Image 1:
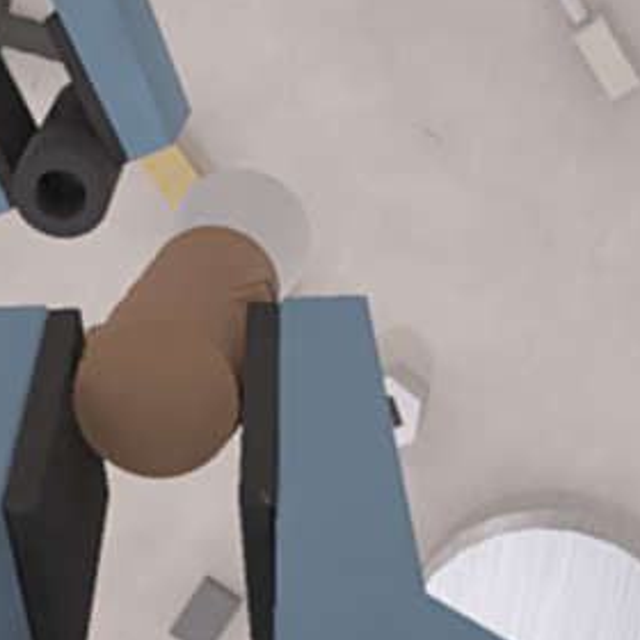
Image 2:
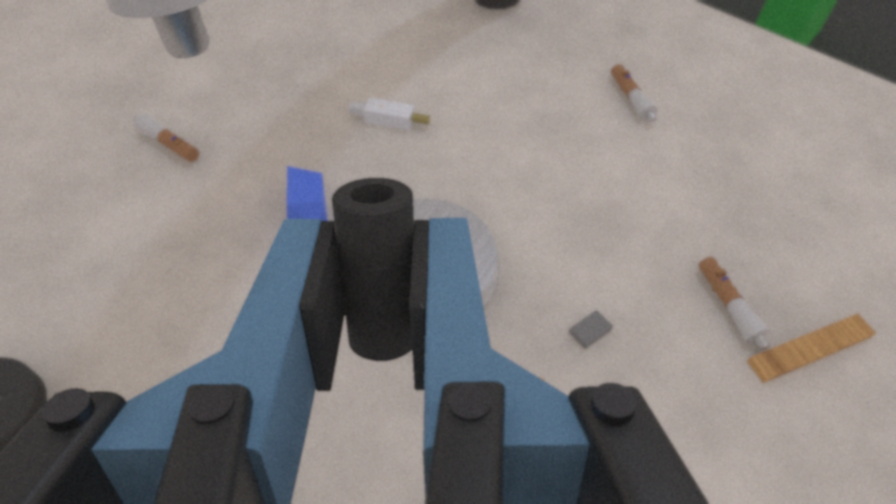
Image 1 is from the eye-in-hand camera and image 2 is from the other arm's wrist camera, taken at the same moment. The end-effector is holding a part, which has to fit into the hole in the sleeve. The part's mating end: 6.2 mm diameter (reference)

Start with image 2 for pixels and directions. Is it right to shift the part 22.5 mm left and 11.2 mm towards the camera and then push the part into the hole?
No. That move goes the wrong way. Tilt the part's rear end 8° right and 12° away from the camera, pivoting on its tip. Move the part 22.5 mm right and 11.2 mm towards the camera. Then guide it straight in.
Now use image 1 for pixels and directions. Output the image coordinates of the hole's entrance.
(60, 195)
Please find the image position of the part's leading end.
(247, 226)
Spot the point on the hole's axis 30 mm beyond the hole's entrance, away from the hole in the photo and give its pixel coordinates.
(9, 306)
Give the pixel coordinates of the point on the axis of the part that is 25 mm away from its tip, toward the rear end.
(222, 273)
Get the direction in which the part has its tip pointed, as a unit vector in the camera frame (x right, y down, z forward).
[0.03, -0.26, 0.97]
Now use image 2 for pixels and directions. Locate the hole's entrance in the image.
(372, 193)
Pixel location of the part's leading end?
(190, 49)
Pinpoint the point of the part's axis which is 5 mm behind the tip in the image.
(176, 14)
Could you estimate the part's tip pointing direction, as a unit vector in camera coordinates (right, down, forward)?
[0.08, 0.70, 0.71]
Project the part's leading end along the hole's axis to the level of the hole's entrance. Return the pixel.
(219, 180)
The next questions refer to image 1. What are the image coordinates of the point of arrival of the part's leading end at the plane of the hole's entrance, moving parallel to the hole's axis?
(257, 157)
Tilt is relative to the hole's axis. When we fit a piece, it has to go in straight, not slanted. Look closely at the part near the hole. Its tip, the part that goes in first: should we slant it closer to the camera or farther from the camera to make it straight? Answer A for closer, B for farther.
A
